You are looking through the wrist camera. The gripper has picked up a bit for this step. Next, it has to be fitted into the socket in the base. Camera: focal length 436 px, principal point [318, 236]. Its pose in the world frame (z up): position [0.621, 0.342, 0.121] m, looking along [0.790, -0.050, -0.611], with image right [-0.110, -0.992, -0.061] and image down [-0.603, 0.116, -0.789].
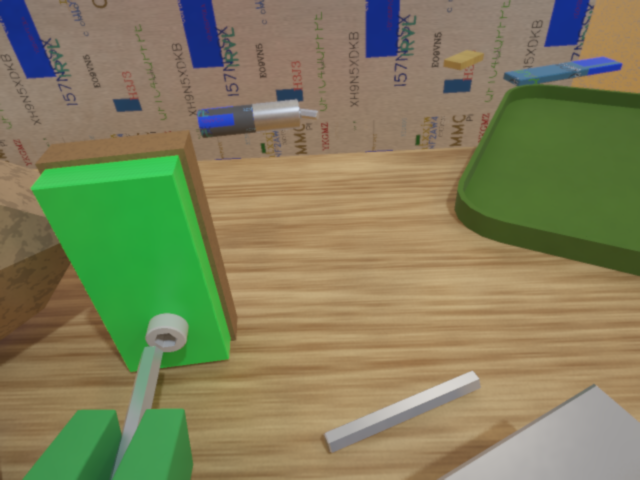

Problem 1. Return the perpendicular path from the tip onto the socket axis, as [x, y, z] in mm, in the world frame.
[0.0, -3.3, 0.3]
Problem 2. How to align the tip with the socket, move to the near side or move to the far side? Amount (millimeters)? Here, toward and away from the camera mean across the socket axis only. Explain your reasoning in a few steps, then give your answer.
Tip at [152, 351], socket at [165, 340]
Gap along the axis ≈ 3.2 mm
Pushed straight in, it lands at [154, 342]
Its miss has a component of 3.6 px to the far side
Scale that way ≈ 2.22 px/mm
Offset = 3.6 / 2.22 = 1.6 mm
=> near side, 1.6 mm
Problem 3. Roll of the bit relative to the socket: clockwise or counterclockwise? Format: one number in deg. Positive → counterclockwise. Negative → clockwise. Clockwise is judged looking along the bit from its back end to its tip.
-3
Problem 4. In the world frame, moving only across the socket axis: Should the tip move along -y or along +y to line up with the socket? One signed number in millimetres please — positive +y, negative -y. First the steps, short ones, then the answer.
Move right ≈ 2.9 mm, along [0.00, -0.92, -0.40]
Move to the far side ≈ -1.6 mm, along [0.00, 0.40, -0.92]
y: 2.9 × -0.92 + -1.6 × 0.4 = -3.3 mm
=> -3.3
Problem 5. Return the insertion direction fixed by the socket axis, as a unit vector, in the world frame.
[1.00, 0.00, 0.00]
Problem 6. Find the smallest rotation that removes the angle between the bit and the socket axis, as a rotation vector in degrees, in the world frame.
[0, 0, 0]
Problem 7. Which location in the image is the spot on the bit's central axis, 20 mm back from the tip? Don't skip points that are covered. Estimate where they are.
[137, 415]
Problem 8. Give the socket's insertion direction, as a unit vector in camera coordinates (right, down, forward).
[-0.11, -0.60, 0.79]
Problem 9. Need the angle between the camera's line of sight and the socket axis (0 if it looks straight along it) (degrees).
51°
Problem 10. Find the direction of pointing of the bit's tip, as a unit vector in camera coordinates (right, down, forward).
[-0.11, -0.60, 0.79]
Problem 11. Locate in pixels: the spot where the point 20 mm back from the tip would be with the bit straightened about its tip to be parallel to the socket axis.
[137, 415]
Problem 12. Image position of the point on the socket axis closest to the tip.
[164, 349]
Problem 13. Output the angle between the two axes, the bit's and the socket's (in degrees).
0°
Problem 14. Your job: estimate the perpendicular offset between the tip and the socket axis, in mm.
3.4 mm
